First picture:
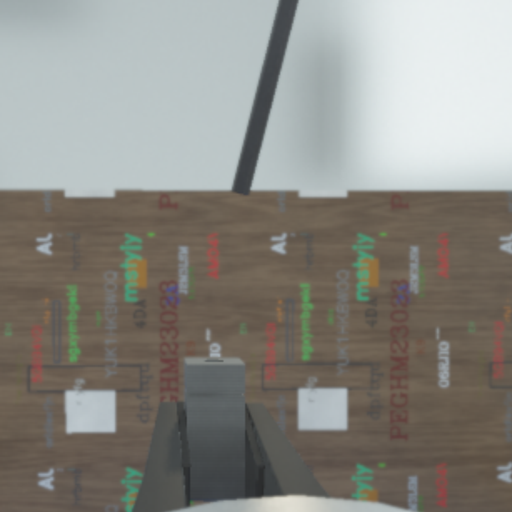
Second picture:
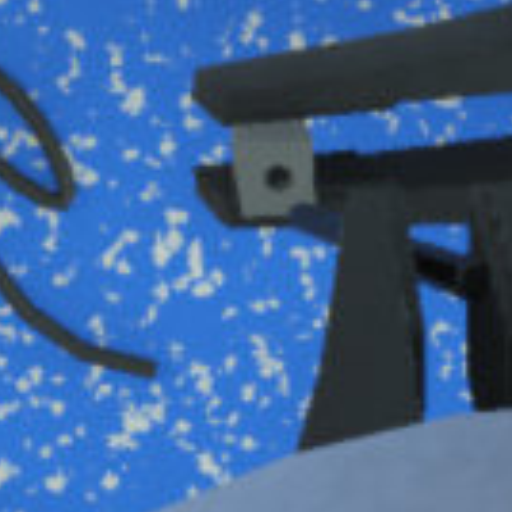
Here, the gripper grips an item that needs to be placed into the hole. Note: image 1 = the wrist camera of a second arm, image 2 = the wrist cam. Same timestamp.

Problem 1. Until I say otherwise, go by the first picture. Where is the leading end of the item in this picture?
(239, 193)
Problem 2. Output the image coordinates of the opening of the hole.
(213, 360)
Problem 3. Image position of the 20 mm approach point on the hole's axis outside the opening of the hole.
(213, 247)
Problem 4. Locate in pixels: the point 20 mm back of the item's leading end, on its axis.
(269, 77)
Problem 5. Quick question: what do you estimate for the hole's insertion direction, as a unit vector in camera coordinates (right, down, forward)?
[0.00, 1.00, 0.05]
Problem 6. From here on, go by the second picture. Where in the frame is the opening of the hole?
(278, 178)
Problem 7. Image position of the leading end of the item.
(300, 216)
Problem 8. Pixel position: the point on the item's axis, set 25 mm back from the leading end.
(352, 236)
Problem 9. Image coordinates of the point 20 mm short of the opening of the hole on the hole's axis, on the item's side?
(293, 227)
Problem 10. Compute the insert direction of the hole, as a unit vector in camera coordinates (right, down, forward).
[-0.08, -0.18, 0.98]
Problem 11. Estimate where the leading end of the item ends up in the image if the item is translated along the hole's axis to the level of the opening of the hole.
(276, 145)
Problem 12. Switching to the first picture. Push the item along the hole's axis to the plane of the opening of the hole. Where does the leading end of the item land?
(239, 360)
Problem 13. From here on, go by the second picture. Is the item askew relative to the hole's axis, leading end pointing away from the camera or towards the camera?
away
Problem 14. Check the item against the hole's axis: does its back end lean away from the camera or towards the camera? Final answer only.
towards
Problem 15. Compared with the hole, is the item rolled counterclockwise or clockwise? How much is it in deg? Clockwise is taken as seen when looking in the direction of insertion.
Can't tell exactly from this view: probably between 48° clockwise and 12° clockwise. I'd look again from closer, or from another side.
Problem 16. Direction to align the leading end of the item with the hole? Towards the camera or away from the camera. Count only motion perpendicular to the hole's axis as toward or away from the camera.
away
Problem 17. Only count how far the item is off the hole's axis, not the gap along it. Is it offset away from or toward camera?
Toward
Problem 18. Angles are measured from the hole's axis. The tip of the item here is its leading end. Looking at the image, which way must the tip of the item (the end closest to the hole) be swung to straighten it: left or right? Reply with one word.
right
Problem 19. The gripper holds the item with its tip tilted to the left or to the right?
The tip is tilted to the left.
